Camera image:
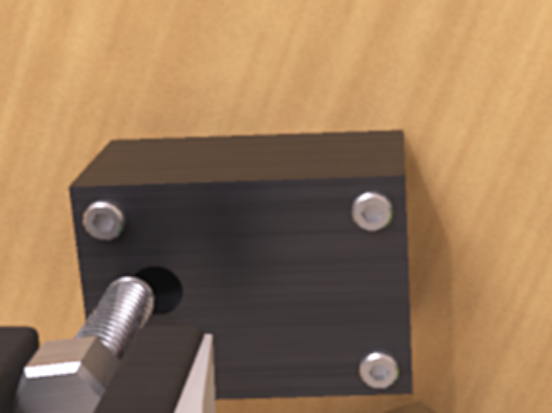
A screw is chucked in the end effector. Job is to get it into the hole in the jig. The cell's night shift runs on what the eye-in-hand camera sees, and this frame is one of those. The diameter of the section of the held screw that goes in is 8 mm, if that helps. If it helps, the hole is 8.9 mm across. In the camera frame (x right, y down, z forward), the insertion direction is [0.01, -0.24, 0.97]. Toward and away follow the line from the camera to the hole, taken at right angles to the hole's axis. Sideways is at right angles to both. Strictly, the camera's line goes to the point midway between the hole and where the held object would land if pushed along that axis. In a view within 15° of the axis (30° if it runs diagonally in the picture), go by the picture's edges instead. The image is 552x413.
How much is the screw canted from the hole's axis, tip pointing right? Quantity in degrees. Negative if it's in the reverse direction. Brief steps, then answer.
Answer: Tip at (130, 298)
30 mm back along its center line: (62, 408)
If it were straight, that would be at (68, 411)
The difference has a component of 6.2 px left
At about 7.84 px/mm, that's 6.2 / 7.84 = 0.8 mm
Its tail end leans asin(0.8 / 30) = 2° that way, so its tip points right
Answer: 2
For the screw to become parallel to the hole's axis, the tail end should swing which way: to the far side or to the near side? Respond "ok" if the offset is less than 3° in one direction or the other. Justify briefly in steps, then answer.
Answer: If it were straight, the screw would be seen about 32° from end-on
It's seen about 32° from end-on
Its tail end leans 32 - 32 = 0°
Answer: ok
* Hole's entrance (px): (156, 290)
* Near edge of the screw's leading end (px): (141, 279)
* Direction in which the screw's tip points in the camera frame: [0.03, -0.23, 0.97]
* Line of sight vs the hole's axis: 31°
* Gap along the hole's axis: 3.3 mm
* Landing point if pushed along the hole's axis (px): (136, 289)
